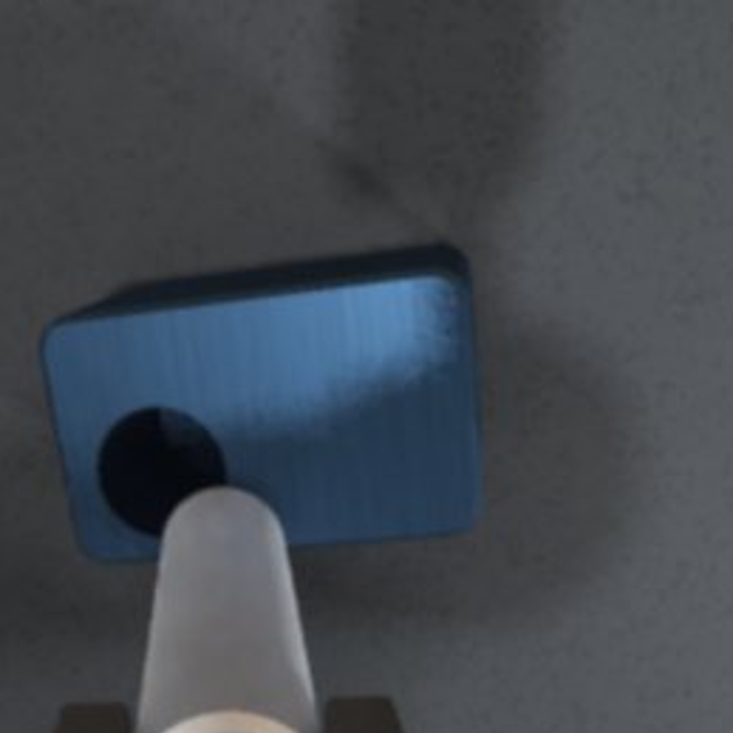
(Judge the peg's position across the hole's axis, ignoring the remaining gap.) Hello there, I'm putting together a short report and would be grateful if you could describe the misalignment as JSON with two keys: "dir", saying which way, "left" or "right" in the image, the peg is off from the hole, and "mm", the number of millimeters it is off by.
{"dir": "right", "mm": 14.4}

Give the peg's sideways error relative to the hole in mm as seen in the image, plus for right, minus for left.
+14.4 mm

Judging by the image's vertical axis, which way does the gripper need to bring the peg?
Up

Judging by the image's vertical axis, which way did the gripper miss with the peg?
Down

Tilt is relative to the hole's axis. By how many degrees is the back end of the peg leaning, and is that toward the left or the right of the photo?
11.1°, toward the right.
